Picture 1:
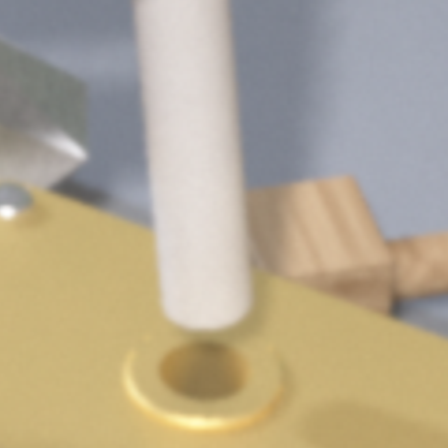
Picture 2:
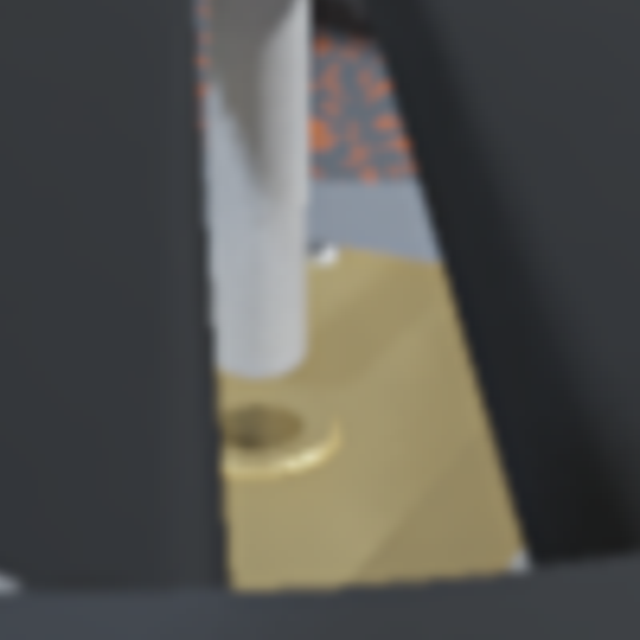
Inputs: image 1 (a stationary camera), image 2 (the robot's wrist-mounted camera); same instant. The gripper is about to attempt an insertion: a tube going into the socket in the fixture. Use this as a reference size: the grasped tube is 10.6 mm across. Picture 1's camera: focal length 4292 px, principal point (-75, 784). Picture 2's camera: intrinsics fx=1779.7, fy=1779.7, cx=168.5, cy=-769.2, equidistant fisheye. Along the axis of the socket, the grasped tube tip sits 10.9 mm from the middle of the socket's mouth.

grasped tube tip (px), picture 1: (207, 300)
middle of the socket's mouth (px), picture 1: (204, 371)
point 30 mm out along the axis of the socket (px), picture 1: (216, 168)
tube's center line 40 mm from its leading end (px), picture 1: (182, 20)
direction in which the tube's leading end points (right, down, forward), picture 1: [0.12, 0.69, 0.71]
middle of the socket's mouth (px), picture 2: (256, 427)
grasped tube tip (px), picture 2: (256, 350)
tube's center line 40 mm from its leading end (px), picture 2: (257, 52)
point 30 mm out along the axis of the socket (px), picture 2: (254, 206)
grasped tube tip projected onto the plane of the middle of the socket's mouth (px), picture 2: (257, 427)
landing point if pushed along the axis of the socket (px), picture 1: (204, 371)
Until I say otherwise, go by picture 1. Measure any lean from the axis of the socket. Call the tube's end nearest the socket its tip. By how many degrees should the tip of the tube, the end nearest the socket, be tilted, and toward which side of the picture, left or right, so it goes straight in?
6.4° to the left
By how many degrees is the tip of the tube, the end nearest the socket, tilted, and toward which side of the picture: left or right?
6.4° to the right
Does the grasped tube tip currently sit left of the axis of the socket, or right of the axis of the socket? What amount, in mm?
left, 0.1 mm
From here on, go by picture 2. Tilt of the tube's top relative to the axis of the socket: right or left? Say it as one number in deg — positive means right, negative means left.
0.6
